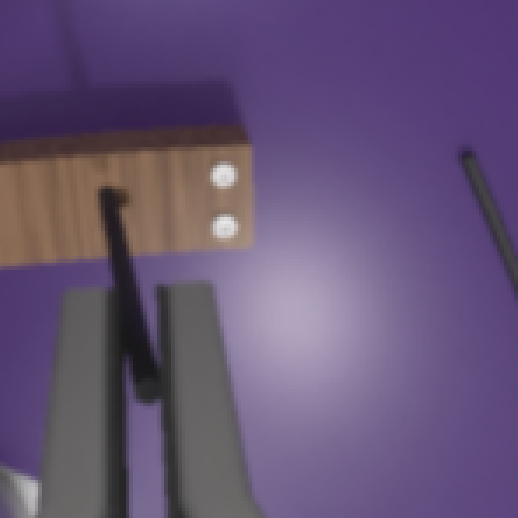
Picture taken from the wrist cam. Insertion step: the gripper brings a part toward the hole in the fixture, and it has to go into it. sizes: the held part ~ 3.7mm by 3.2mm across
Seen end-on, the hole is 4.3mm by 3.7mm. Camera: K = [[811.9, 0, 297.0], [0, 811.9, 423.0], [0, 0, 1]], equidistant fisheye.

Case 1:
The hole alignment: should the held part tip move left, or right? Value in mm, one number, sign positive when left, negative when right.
-2.2
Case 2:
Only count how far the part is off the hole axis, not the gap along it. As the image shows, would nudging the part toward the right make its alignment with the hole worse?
No
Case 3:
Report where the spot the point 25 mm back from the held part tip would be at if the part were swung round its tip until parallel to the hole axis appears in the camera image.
[99, 249]
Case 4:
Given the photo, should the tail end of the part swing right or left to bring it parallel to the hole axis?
left
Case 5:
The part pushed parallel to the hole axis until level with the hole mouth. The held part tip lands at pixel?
[108, 182]
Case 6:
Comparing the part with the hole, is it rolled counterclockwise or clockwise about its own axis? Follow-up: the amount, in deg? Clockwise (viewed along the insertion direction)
Hard to tell from this view: somewhere between 12° clockwise and 32° counterclockwise. I'd look again from closer, or from another side.
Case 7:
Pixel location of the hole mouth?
[118, 198]
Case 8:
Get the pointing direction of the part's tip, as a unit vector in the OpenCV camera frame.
[-0.27, -0.59, 0.76]
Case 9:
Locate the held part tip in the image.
[107, 193]
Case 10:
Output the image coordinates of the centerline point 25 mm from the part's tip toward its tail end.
[118, 249]
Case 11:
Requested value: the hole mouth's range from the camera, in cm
15.4 cm
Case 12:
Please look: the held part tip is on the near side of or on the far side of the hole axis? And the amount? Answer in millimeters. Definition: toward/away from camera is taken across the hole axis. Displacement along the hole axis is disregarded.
near side, 3.0 mm
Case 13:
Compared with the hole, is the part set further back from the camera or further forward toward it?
Further forward
